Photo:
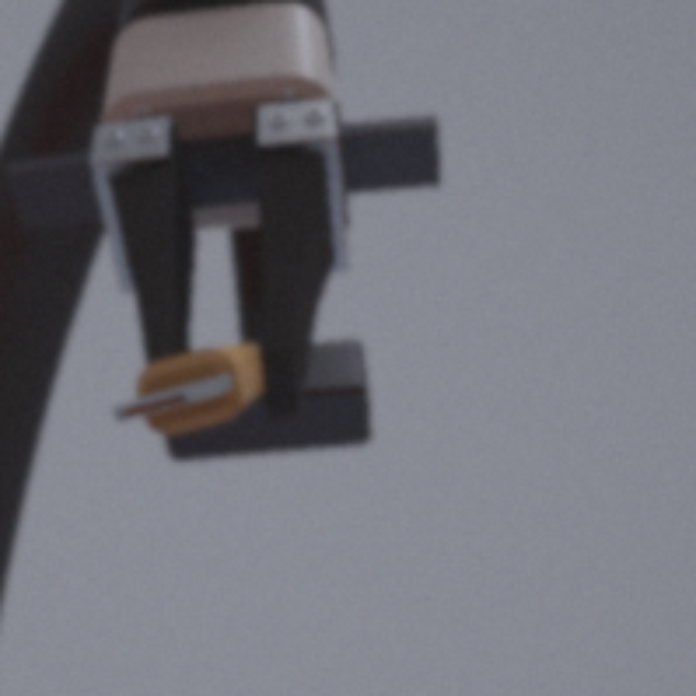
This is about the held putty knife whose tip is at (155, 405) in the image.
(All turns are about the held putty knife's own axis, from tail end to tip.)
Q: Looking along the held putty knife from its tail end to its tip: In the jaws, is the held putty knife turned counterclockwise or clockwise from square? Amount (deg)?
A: clockwise, 10°
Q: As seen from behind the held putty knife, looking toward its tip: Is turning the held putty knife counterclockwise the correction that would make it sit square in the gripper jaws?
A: yes
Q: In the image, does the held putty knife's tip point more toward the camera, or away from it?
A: toward
